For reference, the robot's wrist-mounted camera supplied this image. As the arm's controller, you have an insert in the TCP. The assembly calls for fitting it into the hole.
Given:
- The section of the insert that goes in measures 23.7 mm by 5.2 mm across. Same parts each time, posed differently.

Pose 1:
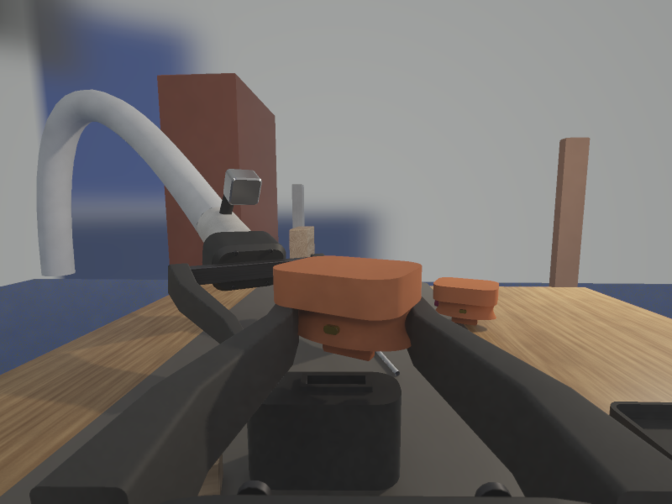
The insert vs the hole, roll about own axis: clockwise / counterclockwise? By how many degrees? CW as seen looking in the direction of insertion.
28.3° clockwise
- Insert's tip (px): (348, 354)
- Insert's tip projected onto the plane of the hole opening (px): (348, 375)

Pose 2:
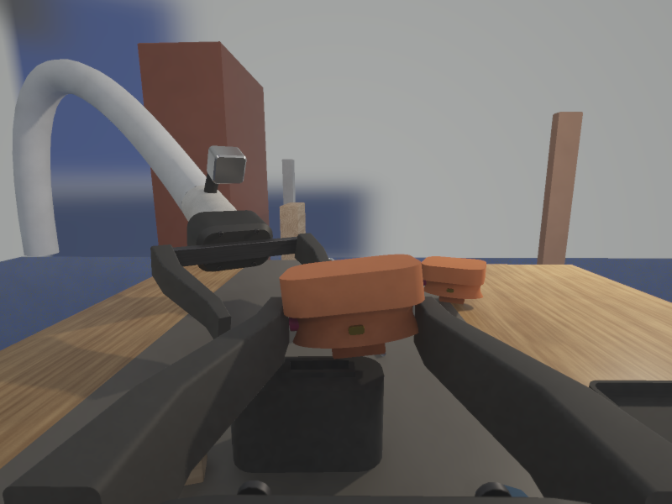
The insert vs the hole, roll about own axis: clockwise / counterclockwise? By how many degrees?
1.3° clockwise
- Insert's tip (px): (359, 354)
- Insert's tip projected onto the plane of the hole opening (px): (359, 360)

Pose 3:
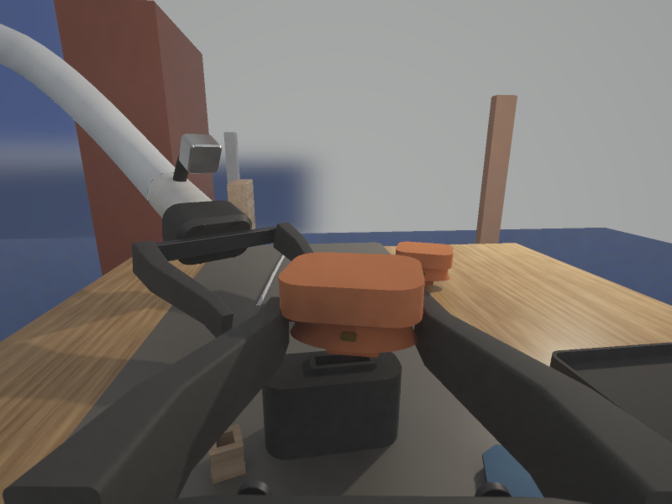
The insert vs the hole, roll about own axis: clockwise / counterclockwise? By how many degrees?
18.7° clockwise
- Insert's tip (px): (352, 352)
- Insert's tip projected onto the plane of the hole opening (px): (352, 369)

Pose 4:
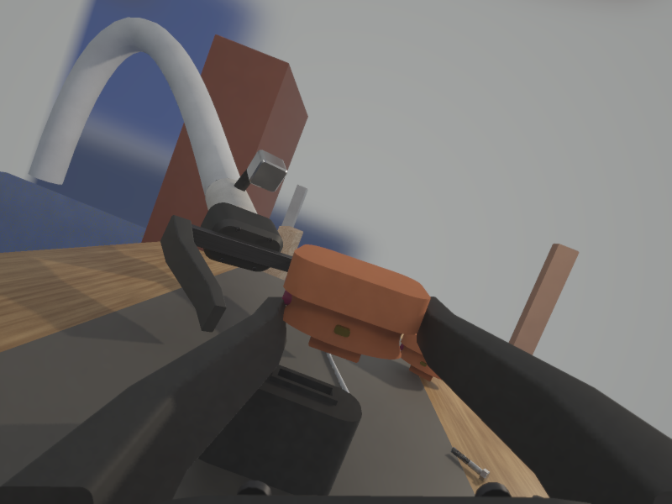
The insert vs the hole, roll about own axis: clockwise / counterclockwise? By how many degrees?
4.3° clockwise
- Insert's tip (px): (333, 352)
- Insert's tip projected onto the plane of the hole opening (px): (319, 387)

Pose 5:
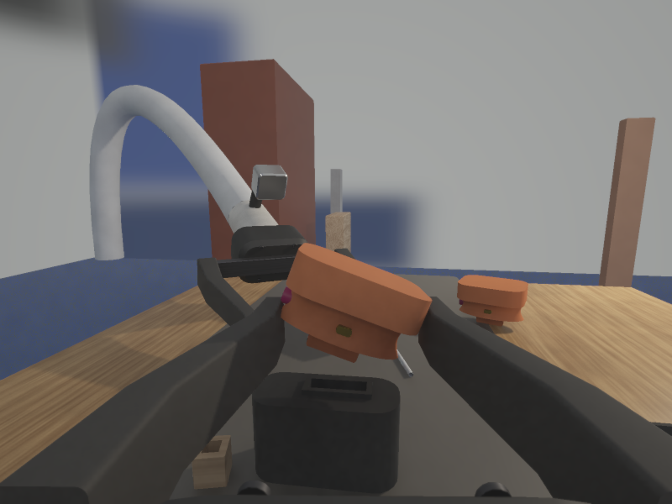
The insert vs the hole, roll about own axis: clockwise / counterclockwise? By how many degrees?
6.3° counterclockwise
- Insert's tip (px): (330, 352)
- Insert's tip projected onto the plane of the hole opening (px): (330, 384)

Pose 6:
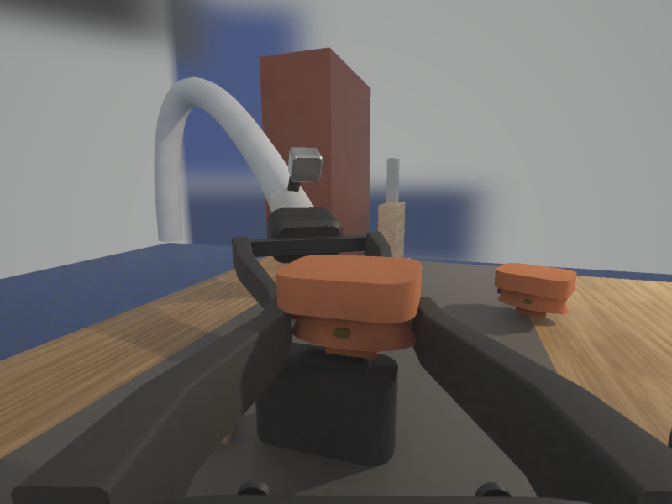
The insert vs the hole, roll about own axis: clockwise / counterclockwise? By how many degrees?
0.8° clockwise
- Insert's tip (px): (351, 353)
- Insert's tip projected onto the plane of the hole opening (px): (351, 357)
